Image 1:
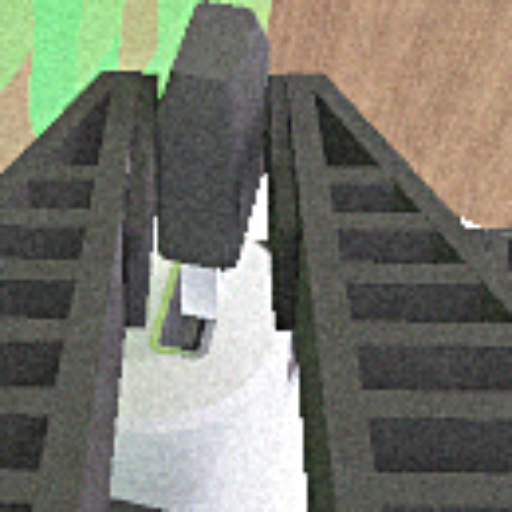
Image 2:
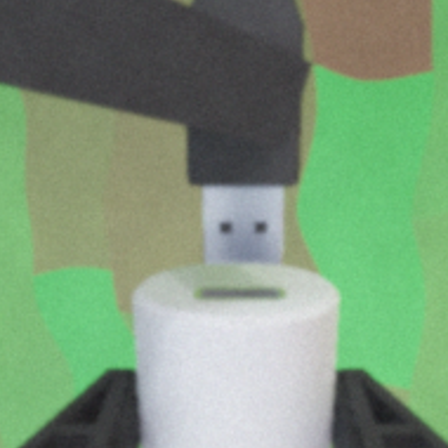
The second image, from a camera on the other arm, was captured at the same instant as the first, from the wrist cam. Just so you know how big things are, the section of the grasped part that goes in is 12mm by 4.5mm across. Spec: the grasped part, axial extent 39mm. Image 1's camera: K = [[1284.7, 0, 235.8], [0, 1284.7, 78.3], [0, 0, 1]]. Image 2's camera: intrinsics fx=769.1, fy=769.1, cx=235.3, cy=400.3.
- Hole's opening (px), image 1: (189, 307)
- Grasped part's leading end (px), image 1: (211, 278)
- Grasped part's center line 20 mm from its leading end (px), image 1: (212, 167)
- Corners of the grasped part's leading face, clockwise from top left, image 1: (204, 237), (239, 244), (217, 321), (180, 314)
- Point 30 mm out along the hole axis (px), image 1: (188, 141)
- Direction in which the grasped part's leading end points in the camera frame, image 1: [-0.02, 0.73, 0.69]
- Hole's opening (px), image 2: (240, 293)
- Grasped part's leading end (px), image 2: (243, 261)
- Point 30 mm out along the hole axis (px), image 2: (240, 95)
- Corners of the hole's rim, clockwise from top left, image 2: (201, 289), (278, 289), (279, 298), (200, 298)
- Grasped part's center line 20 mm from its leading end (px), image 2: (243, 125)
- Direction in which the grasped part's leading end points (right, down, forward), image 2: [0.00, 0.91, 0.42]
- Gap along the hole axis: 6.0 mm
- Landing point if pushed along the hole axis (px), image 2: (242, 298)
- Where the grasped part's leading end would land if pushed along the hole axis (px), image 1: (210, 308)

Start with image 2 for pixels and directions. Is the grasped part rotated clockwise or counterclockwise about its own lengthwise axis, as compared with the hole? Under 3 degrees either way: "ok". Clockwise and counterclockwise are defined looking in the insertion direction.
ok

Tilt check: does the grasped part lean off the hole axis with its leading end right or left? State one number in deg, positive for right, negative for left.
0

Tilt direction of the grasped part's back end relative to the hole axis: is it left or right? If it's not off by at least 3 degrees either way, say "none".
none

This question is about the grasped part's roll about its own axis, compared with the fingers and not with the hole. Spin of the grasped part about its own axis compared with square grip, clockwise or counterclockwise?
Clockwise

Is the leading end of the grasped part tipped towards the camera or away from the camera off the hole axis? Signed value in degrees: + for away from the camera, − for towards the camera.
0

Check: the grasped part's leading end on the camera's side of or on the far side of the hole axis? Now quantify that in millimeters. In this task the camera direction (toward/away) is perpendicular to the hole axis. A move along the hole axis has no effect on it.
2.6 mm to the camera's side

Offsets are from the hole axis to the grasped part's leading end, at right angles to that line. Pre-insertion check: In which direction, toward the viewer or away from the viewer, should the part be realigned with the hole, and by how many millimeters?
Away from the viewer, 2.6 mm
